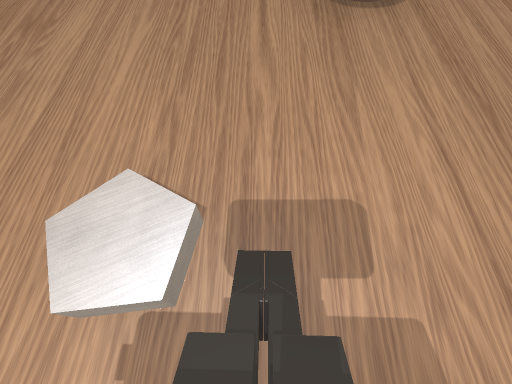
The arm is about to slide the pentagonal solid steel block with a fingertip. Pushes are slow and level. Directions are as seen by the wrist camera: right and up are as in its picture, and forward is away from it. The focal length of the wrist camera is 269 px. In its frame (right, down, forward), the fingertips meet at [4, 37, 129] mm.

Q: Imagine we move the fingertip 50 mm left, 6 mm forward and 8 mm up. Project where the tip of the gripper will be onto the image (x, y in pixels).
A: [163, 249]

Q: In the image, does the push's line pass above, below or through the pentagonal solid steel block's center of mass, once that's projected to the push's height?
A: Through it

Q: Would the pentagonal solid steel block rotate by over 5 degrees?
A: No.

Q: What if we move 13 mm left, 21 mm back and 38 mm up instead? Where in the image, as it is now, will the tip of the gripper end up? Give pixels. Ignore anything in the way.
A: [232, 188]

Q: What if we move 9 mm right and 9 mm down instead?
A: [282, 286]

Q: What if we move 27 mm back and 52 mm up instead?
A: [266, 152]

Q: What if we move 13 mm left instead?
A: [236, 268]
